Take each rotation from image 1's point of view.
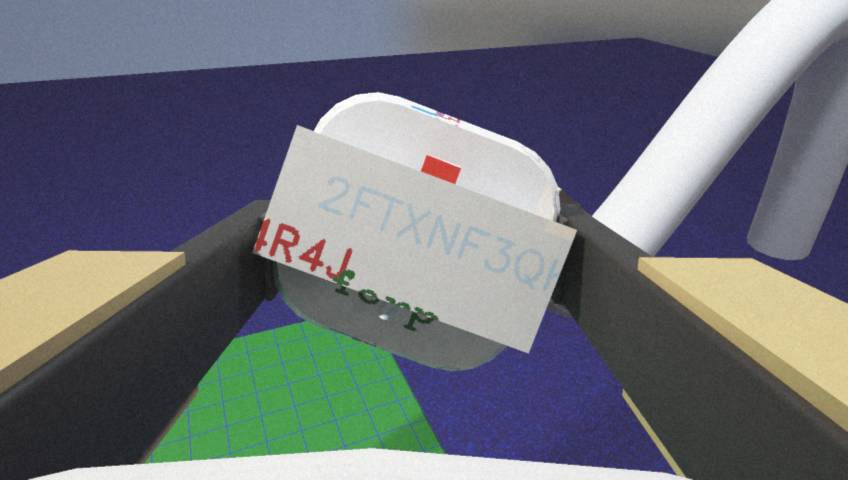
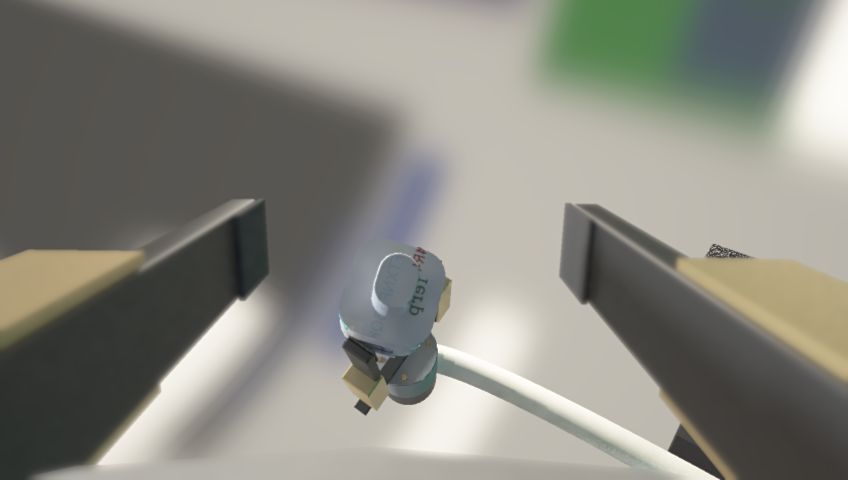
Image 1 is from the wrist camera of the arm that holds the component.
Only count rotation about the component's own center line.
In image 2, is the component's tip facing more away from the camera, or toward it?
Toward
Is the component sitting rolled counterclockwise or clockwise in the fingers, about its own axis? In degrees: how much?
Clockwise, 20 degrees
